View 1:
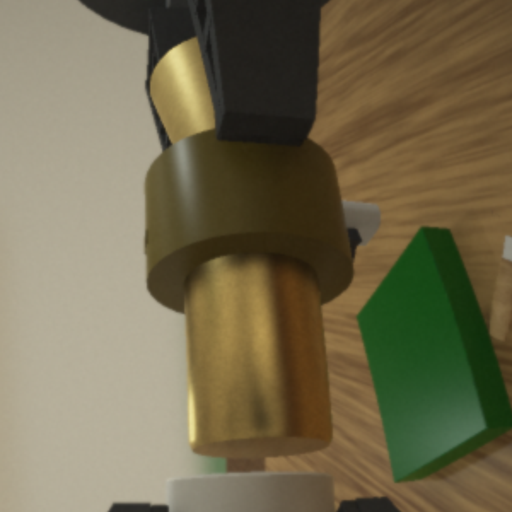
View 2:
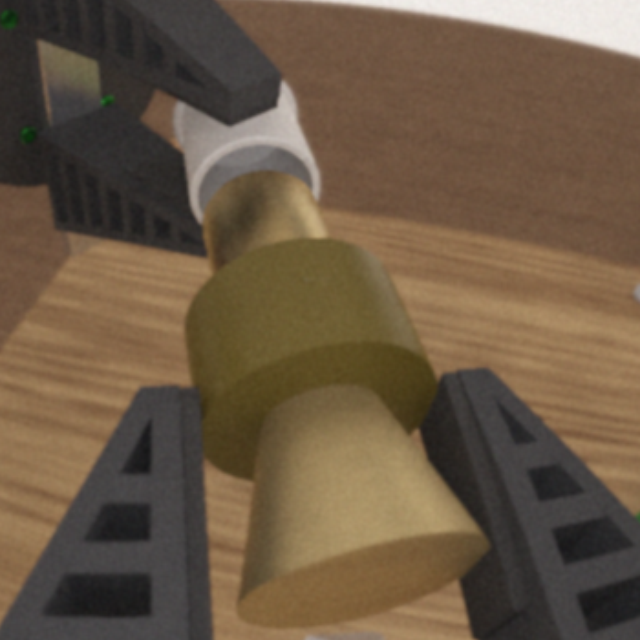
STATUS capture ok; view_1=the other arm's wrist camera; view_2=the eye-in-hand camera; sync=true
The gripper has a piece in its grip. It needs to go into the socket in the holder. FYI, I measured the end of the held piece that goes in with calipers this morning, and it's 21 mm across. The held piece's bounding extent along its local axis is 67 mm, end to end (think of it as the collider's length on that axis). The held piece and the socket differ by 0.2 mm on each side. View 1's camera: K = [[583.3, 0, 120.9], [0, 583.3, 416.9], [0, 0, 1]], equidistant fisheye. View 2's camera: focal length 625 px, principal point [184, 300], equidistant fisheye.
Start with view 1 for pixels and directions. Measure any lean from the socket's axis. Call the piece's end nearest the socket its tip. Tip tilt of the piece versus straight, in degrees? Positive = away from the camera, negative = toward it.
-2°
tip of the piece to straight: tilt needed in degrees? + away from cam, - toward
+2°
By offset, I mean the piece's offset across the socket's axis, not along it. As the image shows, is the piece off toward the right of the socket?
Yes
